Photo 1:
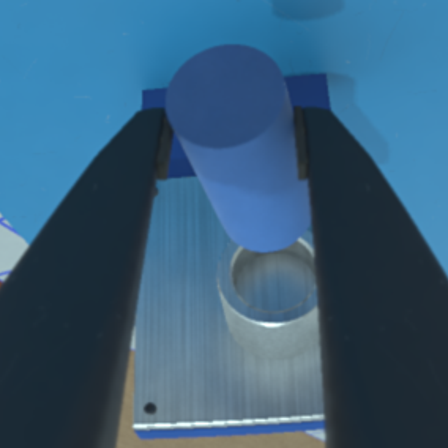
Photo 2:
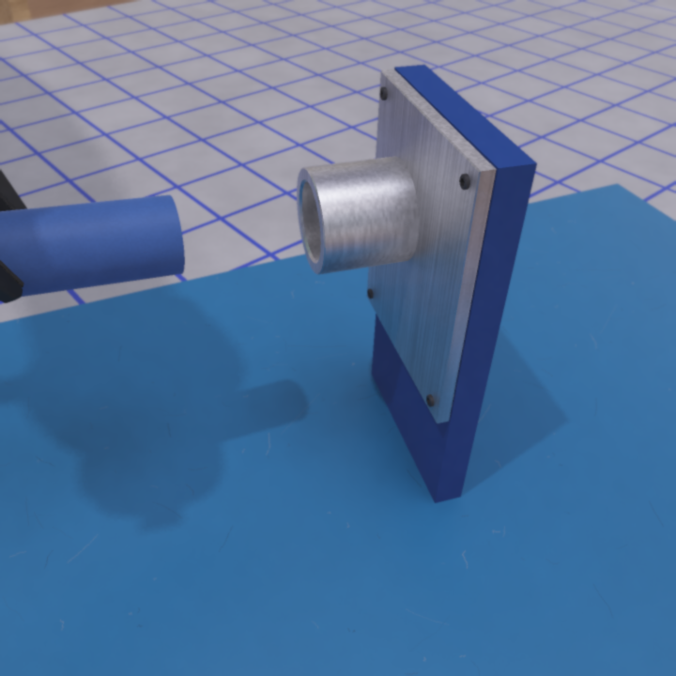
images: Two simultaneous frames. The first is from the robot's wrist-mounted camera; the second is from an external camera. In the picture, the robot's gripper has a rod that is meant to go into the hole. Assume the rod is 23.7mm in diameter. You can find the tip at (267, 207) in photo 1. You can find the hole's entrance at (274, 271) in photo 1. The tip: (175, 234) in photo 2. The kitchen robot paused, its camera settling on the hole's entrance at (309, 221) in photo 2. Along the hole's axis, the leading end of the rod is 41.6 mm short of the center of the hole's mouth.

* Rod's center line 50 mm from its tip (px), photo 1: (228, 103)
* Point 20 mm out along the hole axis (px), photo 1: (271, 240)
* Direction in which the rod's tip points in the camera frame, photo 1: [0.26, 0.51, 0.82]
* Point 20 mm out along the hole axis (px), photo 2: (247, 230)
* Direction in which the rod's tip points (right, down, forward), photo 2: [0.92, -0.18, 0.36]
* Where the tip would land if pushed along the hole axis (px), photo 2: (309, 216)
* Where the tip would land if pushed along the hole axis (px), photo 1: (274, 277)

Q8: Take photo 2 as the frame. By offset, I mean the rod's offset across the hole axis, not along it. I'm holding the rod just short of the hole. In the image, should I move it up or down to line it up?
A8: down

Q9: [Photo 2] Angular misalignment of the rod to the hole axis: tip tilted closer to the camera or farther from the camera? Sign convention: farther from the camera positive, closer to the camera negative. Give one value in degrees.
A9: +7.4

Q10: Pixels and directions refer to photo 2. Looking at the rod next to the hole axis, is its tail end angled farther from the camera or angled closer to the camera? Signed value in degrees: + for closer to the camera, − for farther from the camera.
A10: +7.4

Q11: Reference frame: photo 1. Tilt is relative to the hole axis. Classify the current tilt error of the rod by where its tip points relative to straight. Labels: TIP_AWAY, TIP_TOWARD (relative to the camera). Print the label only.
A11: TIP_AWAY
